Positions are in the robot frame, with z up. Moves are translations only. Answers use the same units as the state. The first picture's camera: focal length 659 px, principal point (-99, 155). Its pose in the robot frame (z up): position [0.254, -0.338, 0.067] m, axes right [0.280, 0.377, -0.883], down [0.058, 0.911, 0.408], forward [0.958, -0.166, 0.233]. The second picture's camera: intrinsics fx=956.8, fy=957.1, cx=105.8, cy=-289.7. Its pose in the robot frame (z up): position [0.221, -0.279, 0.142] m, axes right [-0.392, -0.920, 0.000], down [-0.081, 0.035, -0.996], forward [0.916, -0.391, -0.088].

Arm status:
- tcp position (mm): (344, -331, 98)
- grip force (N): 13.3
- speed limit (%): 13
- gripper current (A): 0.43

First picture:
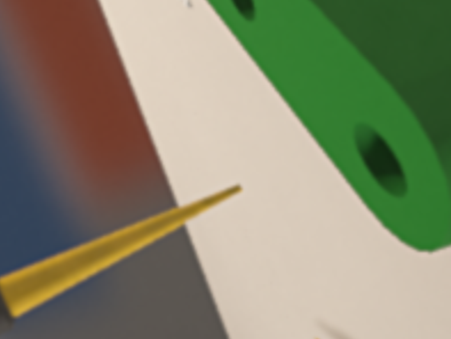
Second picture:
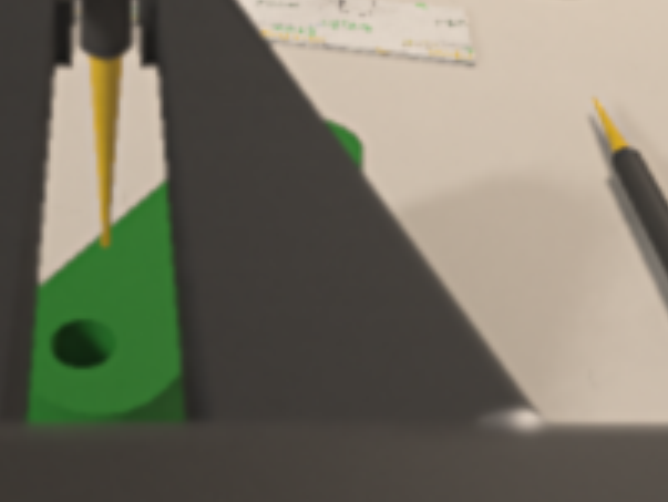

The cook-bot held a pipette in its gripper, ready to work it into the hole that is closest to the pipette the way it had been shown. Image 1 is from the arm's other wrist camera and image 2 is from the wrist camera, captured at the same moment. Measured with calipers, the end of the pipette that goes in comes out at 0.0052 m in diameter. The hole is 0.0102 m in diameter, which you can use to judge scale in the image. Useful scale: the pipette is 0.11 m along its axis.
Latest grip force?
13.3 N
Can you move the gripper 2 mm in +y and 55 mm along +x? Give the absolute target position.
(399, -329, 98)
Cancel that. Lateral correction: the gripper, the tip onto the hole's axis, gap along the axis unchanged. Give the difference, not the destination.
(1, 3, 0)
